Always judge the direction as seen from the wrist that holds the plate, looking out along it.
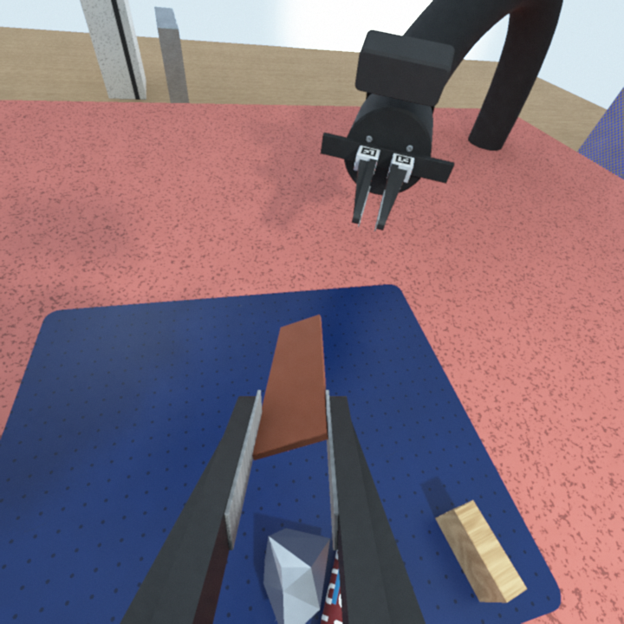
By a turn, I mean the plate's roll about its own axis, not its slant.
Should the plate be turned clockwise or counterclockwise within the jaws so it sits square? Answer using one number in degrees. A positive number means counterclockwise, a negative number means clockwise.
-20
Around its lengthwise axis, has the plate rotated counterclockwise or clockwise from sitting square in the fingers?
counterclockwise
